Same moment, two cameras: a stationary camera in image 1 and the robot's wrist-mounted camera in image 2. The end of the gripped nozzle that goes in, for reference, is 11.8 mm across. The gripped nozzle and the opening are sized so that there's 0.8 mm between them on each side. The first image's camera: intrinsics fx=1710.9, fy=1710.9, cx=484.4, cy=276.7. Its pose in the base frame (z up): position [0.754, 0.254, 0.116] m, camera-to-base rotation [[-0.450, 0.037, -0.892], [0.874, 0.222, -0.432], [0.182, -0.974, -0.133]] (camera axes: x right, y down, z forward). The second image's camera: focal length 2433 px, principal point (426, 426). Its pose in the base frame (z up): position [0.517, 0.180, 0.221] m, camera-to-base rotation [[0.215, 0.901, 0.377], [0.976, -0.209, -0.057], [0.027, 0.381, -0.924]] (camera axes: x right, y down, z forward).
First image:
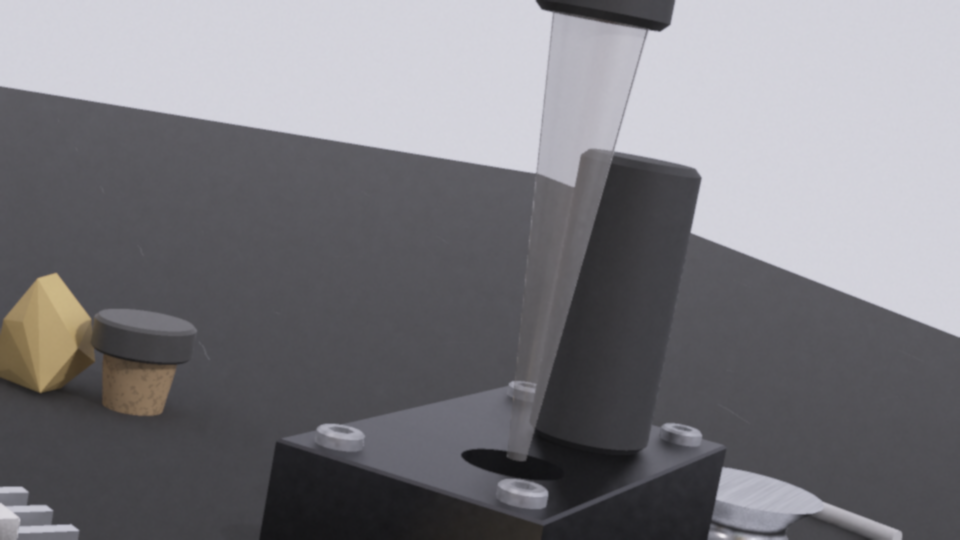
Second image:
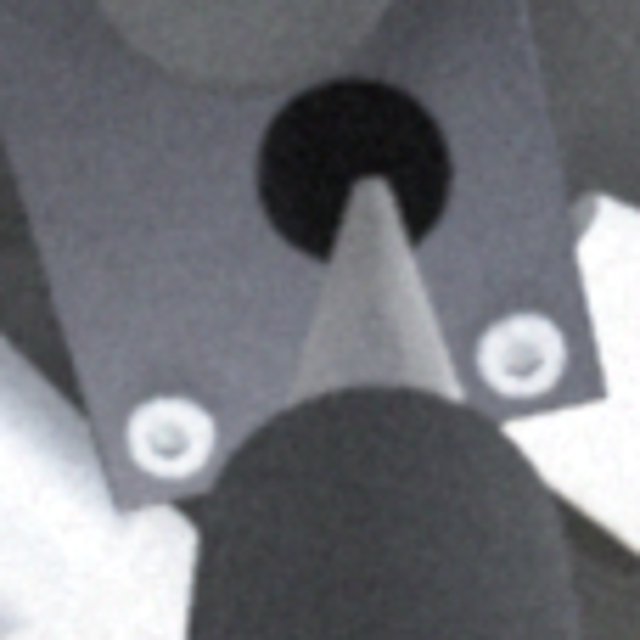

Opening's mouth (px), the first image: (513, 464)
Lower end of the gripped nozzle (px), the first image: (516, 458)
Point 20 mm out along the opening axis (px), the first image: (542, 309)
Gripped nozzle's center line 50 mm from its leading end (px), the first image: (593, 59)
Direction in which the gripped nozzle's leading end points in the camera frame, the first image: [-0.18, 0.97, 0.13]
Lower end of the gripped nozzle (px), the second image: (371, 195)
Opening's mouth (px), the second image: (354, 174)
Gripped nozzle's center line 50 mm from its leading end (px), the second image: (378, 503)
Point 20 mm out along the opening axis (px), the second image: (354, 270)
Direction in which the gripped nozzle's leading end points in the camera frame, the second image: [-0.03, -0.38, 0.92]
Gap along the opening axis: 1.2 mm
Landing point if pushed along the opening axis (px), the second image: (370, 189)
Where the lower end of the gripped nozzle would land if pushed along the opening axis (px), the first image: (514, 467)
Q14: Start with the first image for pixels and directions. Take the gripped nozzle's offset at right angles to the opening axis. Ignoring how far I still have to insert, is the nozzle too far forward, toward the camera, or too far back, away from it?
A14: It's too far forward.
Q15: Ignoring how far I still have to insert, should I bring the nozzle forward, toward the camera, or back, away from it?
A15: I should bring it back.
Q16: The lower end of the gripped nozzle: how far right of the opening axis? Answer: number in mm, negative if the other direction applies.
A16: 0.2
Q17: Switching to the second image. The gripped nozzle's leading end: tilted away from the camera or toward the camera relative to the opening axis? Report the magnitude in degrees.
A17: 0°
